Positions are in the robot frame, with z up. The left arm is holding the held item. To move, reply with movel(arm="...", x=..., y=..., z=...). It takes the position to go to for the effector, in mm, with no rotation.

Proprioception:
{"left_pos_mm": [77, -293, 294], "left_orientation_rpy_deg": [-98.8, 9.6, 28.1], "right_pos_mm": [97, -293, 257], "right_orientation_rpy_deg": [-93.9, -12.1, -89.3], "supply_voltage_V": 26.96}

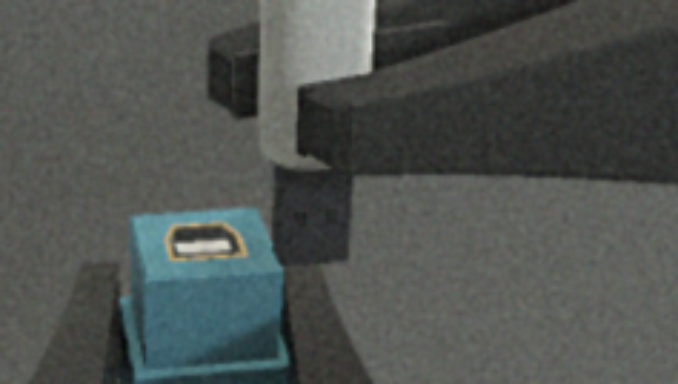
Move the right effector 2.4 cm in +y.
movel(arm="right", x=97, y=-269, z=257)
